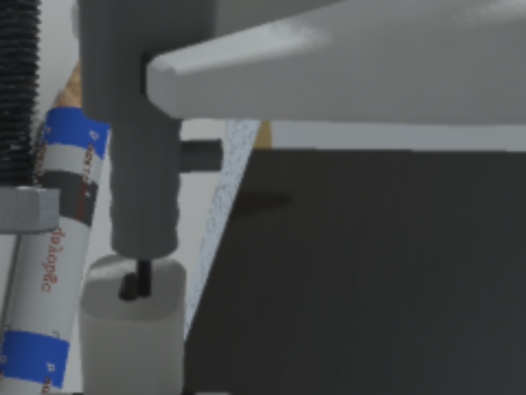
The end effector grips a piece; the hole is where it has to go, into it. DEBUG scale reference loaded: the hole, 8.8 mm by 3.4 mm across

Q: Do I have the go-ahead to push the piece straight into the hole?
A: No. Roll the piece 8° clockwise, as seen from its back end. Move the piece 2.2 mm left. Then slide it straight in.
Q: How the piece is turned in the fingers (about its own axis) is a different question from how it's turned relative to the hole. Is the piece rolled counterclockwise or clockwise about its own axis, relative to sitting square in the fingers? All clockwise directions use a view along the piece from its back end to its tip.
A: Clockwise
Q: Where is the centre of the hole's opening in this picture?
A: [130, 286]
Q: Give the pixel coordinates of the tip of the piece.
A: [143, 286]
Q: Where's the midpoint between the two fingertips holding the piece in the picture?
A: [111, 52]
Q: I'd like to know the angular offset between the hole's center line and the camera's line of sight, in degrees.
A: 56°
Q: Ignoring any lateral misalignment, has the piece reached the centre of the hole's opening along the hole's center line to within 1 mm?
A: Yes
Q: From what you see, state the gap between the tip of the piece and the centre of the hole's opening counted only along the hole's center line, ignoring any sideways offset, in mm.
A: 0.2 mm
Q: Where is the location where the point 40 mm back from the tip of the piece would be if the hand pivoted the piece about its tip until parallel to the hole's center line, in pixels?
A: [142, 43]
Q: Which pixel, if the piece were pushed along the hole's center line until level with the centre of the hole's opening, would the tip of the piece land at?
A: [143, 287]
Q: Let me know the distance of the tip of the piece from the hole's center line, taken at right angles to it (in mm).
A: 2.2 mm
